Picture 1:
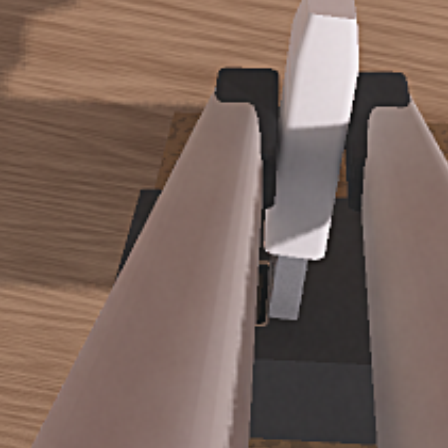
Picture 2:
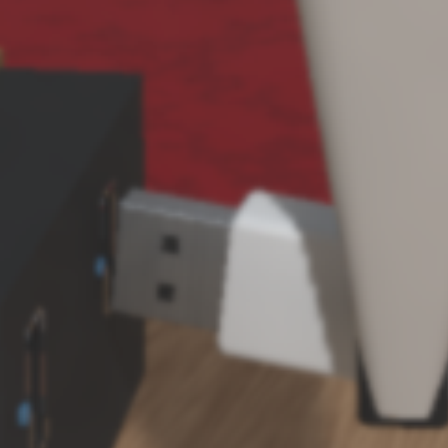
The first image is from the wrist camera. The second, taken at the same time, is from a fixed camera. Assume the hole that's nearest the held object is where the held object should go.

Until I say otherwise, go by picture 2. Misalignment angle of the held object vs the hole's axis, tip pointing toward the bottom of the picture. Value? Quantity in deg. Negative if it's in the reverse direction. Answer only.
-8

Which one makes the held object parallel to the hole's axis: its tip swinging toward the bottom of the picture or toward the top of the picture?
down

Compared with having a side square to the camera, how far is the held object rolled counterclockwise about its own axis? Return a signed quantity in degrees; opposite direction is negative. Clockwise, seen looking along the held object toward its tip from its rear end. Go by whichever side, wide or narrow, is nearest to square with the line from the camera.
24

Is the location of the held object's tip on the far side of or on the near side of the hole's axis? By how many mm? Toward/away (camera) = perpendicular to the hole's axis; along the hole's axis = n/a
5.3 mm to the near side

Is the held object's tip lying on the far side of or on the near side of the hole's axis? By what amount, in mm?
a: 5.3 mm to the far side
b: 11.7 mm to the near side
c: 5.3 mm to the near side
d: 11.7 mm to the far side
c

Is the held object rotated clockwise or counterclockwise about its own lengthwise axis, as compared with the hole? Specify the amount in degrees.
1° counterclockwise

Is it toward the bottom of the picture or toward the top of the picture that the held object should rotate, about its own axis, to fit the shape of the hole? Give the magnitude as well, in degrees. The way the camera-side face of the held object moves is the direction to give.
1° up

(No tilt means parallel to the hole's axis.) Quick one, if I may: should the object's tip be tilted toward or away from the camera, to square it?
Toward

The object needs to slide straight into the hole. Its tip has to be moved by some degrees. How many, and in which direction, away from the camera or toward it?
4 degrees, toward the camera.
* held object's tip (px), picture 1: [282, 292]
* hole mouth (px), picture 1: [250, 292]
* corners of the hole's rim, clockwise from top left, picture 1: [237, 262], [269, 263], [265, 324], [230, 322]
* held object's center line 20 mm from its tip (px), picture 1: [301, 180]
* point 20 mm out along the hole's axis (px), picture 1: [251, 189]
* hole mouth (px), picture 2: [109, 248]
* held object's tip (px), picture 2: [120, 249]
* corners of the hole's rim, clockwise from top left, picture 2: [113, 183], [114, 295], [105, 314], [103, 199]
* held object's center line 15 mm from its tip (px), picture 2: [263, 277]
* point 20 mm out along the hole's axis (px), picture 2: [300, 259]
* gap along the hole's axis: 2.1 mm
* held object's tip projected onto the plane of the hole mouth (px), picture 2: [100, 248]
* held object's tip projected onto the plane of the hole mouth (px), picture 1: [282, 302]

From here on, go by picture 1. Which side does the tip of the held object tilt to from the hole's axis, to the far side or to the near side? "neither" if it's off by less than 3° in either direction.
near side

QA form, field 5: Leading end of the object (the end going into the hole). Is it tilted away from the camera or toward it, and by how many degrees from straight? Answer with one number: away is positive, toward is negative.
-5°

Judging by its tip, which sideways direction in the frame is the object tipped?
Left

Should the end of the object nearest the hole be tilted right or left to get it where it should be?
right
